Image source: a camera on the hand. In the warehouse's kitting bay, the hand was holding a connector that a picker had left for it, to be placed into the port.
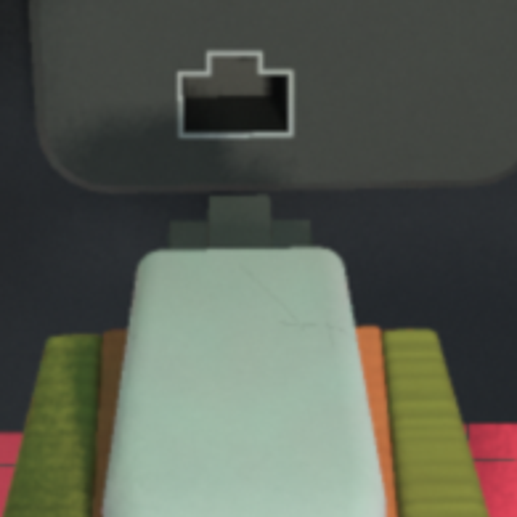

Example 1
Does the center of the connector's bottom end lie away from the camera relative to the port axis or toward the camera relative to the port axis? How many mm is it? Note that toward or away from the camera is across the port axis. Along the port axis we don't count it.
0 mm
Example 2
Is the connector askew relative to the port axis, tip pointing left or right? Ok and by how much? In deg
0°
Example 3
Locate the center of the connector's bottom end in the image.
(240,256)
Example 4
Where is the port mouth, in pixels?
(235,104)
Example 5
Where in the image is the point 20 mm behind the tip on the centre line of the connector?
(242,361)
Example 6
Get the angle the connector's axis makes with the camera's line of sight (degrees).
22°
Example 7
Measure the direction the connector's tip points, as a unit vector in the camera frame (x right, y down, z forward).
[0.00, -0.32, 0.95]
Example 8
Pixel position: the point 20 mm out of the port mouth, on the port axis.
(237,161)
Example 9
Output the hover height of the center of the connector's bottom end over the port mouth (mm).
45 mm
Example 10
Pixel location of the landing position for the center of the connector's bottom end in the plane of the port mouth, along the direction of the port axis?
(235,103)
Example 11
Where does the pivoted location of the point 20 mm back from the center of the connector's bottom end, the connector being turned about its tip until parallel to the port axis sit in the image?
(244,361)
